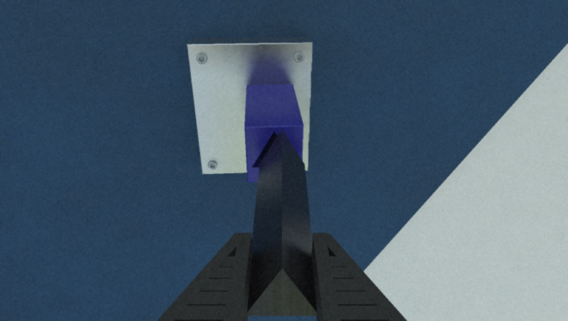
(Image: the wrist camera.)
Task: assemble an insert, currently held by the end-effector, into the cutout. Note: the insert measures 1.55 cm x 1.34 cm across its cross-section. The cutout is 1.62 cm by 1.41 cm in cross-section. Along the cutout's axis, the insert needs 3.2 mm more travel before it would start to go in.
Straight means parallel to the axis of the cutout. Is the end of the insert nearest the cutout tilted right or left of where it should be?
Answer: right
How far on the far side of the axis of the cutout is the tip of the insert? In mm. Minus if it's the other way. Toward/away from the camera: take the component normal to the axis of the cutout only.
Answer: -3
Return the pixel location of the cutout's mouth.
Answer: (274, 155)
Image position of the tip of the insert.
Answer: (282, 152)
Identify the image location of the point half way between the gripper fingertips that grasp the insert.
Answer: (282, 244)
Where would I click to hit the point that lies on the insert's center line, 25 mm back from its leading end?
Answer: (282, 195)
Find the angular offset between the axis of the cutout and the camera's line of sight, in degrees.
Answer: 30°
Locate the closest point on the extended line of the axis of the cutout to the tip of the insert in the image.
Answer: (274, 159)
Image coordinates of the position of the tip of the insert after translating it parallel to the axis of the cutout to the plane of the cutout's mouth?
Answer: (281, 148)
